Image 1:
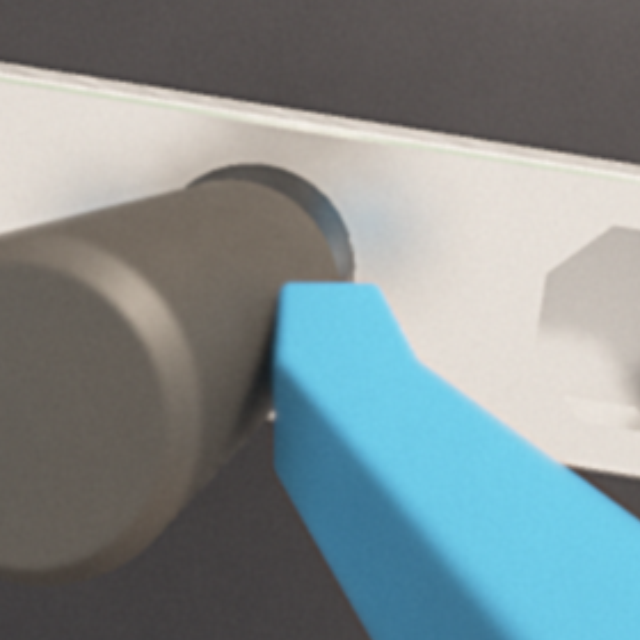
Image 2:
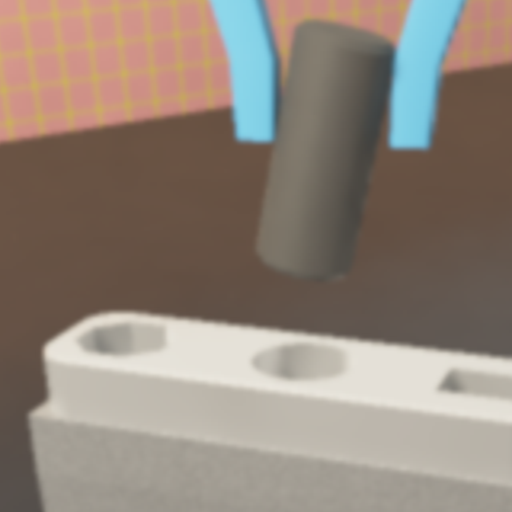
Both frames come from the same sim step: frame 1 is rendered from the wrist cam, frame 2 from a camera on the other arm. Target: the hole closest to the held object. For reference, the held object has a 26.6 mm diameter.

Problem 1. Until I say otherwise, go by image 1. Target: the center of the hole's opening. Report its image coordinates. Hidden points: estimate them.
x=250, y=267
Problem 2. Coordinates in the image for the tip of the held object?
x=234, y=288
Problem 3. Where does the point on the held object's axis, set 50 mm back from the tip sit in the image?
x=78, y=380
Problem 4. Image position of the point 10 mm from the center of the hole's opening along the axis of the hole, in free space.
x=246, y=277
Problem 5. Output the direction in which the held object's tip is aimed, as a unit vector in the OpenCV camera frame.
[0.20, -0.02, 0.98]
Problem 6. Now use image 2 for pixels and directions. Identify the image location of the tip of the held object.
x=303, y=265
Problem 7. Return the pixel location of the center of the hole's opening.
x=303, y=361
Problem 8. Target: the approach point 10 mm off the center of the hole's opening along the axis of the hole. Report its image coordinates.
x=303, y=328
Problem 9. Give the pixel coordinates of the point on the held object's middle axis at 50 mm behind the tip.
x=338, y=79
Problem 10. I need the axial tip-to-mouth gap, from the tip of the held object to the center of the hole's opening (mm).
29 mm
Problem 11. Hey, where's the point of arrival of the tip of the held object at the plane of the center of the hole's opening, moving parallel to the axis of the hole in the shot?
x=304, y=363
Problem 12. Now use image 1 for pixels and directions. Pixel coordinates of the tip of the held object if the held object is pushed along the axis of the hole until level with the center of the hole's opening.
x=245, y=258
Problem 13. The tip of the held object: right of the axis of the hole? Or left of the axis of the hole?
left
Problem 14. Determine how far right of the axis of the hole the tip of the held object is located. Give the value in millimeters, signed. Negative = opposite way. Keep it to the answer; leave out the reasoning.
-1
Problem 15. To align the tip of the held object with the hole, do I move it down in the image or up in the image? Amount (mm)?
down, 1 mm
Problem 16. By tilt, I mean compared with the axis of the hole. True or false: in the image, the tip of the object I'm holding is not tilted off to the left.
True
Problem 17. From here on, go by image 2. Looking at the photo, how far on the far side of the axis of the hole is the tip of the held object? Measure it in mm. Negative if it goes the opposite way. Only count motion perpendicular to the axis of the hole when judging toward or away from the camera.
-1
